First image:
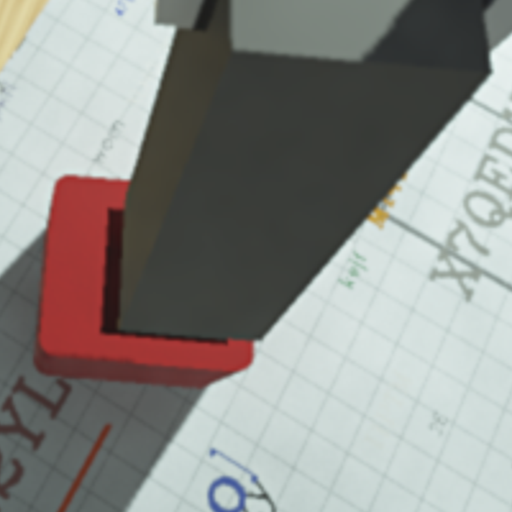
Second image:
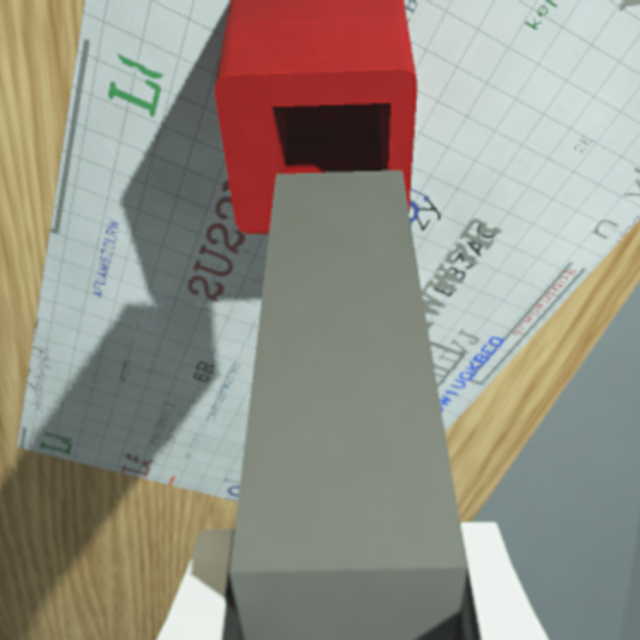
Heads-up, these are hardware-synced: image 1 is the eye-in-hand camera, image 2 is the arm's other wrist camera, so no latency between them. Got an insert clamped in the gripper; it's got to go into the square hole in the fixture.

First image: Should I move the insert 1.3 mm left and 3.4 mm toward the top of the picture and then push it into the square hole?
Not yet. Tilt the insert's tail end 8 degrees toward the bottom of the picture, pivoting on its tip. Then make that move, and slide it straight in.
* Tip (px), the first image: (190, 266)
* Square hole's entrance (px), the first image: (166, 274)
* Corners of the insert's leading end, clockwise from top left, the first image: (124, 196), (257, 207), (260, 342), (119, 330)
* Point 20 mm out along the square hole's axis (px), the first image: (178, 260)
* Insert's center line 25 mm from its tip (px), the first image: (209, 230)
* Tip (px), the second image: (340, 233)
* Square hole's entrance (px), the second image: (333, 162)
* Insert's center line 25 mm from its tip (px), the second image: (341, 280)
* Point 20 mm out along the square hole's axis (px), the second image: (334, 201)
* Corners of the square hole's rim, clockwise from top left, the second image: (271, 106), (391, 102), (387, 212), (282, 215)
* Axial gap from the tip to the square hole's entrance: 30.0 mm
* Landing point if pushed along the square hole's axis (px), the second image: (338, 173)
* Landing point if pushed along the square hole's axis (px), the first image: (171, 287)
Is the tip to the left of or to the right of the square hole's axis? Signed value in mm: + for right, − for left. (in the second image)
+1.6
